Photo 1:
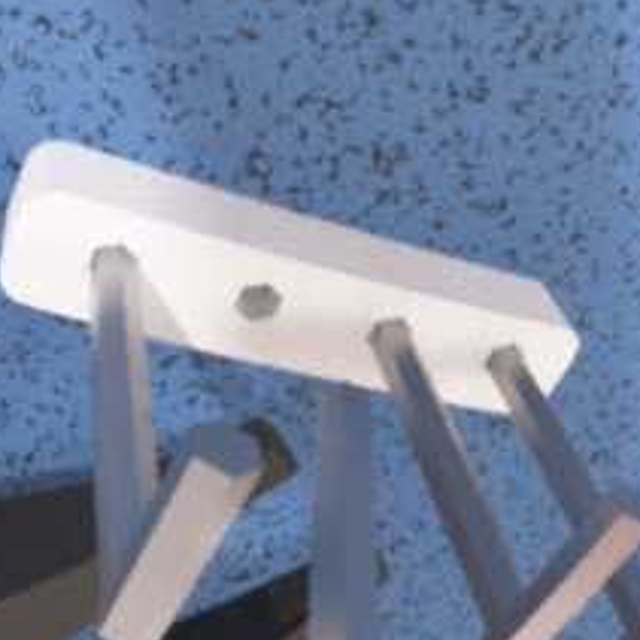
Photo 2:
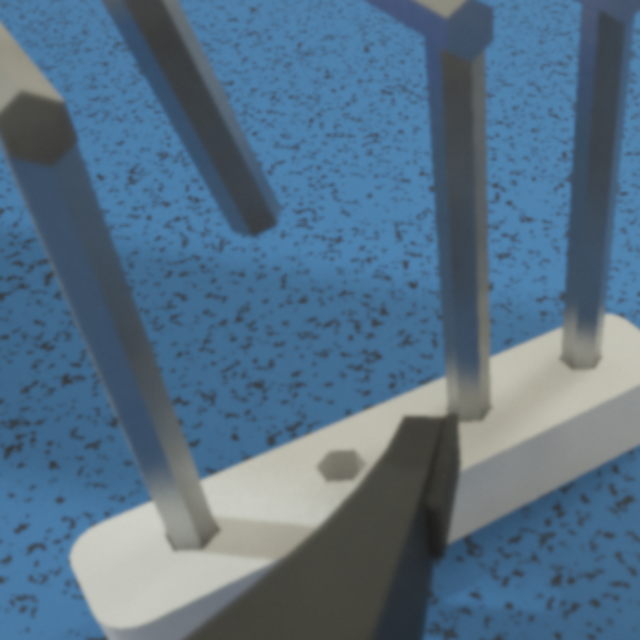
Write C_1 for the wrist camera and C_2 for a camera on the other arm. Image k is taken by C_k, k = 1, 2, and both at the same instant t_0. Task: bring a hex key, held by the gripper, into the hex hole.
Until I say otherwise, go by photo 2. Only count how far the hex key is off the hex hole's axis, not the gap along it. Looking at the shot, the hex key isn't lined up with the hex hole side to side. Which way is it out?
Left
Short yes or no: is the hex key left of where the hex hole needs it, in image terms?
Yes
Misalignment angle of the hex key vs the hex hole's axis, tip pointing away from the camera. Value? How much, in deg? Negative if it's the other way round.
5
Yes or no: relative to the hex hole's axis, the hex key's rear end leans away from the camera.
No
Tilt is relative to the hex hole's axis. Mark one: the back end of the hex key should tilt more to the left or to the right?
right
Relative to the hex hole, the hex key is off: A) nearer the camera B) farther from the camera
B
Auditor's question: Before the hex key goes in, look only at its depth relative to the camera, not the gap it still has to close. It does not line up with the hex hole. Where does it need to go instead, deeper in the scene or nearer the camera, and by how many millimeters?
Nearer the camera, 13 mm
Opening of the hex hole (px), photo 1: (258, 302)
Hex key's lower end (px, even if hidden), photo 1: (343, 401)
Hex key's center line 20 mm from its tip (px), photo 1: (343, 508)
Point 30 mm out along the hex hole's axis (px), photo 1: (291, 427)
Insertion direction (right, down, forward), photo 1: [-0.23, -0.41, 0.88]
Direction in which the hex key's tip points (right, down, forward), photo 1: [0.00, -0.32, 0.95]
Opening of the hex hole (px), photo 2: (341, 465)
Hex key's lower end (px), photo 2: (258, 222)
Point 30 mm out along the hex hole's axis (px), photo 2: (312, 318)
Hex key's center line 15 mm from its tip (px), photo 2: (209, 130)
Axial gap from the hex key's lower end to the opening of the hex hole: 39 mm
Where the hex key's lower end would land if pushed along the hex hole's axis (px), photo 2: (303, 421)
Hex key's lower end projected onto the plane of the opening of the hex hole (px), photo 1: (289, 238)
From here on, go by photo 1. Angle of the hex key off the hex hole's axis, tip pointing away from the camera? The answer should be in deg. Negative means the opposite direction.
8
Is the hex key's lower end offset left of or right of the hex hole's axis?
Right
